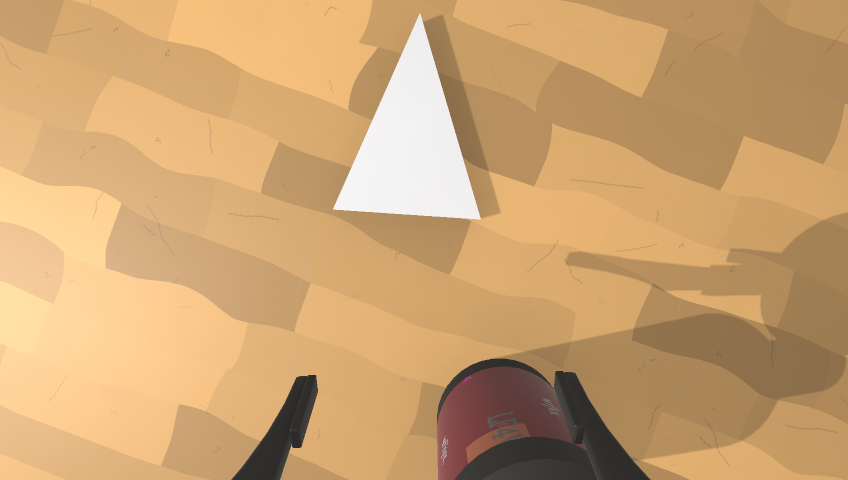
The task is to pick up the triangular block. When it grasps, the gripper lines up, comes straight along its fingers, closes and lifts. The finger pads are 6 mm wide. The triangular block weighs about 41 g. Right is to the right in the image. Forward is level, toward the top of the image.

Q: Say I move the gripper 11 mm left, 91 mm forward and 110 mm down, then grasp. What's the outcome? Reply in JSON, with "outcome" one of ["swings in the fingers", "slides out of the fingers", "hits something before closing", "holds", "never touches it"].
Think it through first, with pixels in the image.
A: Open fingertips: [342, 131] and [482, 128]
Their height above the table: 7 mm
Way in: clear.
The fingers overlap it by 8 mm from their tips.
Width at the pads: 44 mm
Once gripped, the pads press on it about 20° from head-on.
Weight: about 41 g
Center of mass: [411, 149]
The pads can hold that.
Answer: {"outcome": "holds"}

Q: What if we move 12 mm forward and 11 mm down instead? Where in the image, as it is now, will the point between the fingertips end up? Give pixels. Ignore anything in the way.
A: [435, 332]

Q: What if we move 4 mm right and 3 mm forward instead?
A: [447, 371]

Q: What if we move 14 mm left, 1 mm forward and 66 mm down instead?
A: [402, 329]

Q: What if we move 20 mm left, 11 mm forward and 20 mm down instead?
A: [376, 327]
